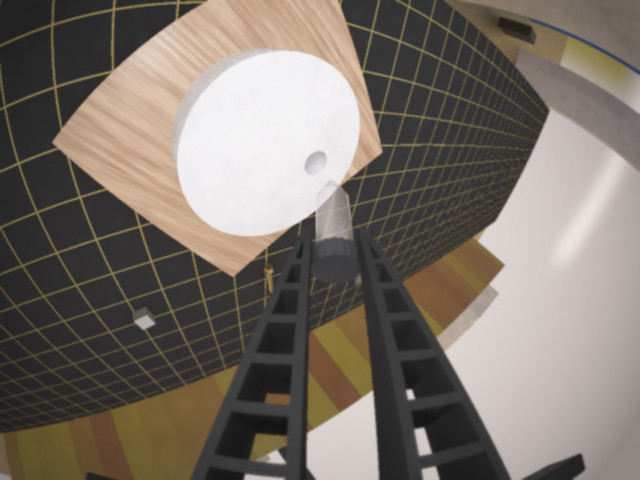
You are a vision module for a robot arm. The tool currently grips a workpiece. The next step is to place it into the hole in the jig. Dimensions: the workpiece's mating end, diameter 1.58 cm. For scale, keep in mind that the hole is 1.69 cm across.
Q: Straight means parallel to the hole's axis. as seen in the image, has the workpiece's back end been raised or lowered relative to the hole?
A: it's been lowered.
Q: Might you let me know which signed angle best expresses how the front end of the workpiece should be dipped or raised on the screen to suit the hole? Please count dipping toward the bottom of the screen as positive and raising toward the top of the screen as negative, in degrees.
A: +25°
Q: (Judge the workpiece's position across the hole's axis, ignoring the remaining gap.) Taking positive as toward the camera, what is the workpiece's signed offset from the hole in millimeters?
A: +9.0 mm
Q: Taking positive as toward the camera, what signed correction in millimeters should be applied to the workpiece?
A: -9.0 mm
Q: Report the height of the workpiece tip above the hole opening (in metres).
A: 0.0282 m
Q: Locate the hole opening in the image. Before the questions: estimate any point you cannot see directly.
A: [315, 163]
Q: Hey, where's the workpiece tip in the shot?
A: [331, 182]
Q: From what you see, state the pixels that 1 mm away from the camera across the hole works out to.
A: 1.1
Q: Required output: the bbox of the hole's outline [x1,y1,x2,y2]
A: [304, 150, 326, 174]
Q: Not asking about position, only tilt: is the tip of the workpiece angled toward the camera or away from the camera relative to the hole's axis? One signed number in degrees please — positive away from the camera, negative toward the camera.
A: 24
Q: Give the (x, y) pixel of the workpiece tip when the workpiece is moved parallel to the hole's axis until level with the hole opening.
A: [304, 160]
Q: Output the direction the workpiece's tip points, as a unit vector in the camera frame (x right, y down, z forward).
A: [0.00, -0.74, 0.67]
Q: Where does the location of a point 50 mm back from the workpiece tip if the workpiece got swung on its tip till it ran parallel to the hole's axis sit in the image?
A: [399, 240]
